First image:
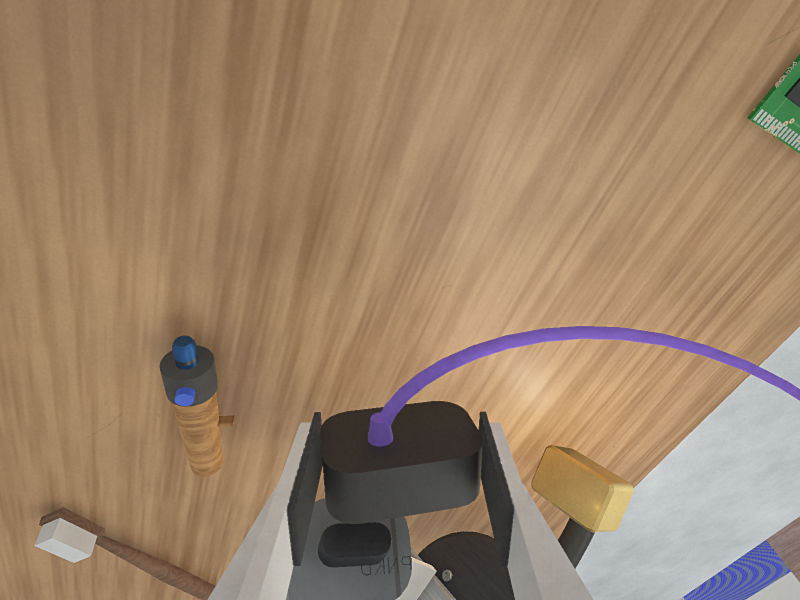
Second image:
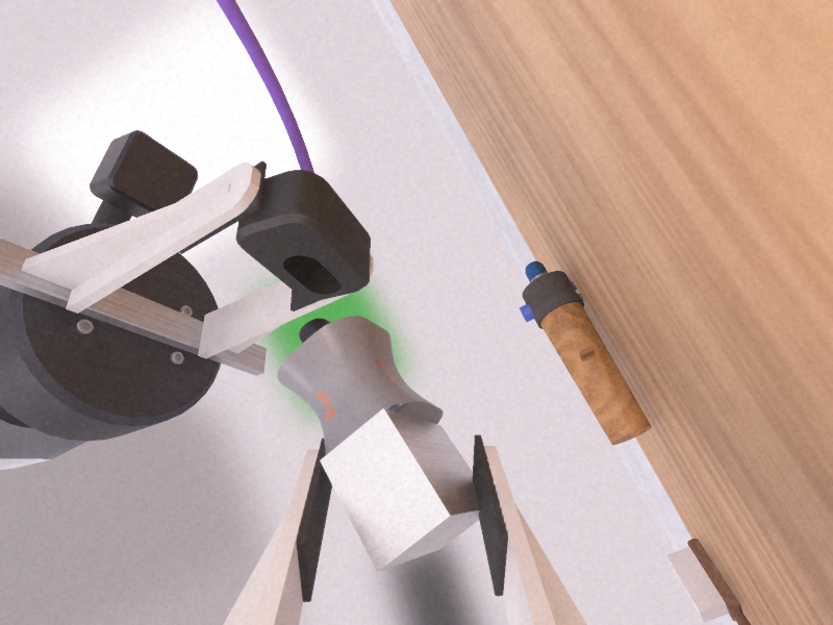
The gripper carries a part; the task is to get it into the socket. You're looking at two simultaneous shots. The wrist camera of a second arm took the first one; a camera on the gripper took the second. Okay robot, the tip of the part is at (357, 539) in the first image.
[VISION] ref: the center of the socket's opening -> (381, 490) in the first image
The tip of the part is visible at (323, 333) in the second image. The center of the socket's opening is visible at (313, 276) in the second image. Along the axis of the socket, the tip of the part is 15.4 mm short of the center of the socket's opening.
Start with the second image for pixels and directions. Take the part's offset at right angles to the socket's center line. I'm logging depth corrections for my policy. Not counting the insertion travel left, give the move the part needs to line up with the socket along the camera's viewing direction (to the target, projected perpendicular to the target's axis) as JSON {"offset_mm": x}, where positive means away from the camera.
{"offset_mm": -5.5}

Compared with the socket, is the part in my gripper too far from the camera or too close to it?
It's too far from the camera.

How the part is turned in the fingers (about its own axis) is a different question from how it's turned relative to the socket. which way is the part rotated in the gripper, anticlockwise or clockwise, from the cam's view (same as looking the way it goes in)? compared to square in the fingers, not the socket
anticlockwise

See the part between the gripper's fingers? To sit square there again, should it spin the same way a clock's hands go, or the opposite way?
It should spin the same way as a clock's hands, by 28°.

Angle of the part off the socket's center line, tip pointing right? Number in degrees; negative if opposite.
-29

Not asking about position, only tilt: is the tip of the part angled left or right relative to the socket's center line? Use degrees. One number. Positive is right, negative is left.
-29

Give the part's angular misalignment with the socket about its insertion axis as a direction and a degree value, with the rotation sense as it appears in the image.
anticlockwise 3 deg

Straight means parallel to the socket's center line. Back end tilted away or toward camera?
toward

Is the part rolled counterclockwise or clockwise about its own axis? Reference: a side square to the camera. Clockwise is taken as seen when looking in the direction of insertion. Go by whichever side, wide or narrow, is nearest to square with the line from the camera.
counterclockwise
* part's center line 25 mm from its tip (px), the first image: (346, 562)
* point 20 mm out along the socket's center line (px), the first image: (383, 549)
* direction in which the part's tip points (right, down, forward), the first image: [0.20, -0.65, -0.73]
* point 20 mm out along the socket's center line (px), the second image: (307, 338)
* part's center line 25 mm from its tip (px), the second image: (365, 403)
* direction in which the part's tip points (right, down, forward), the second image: [-0.53, -0.71, 0.47]
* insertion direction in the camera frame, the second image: [-0.02, -0.88, 0.47]
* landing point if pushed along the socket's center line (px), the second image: (326, 287)
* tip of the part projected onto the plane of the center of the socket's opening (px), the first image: (355, 493)
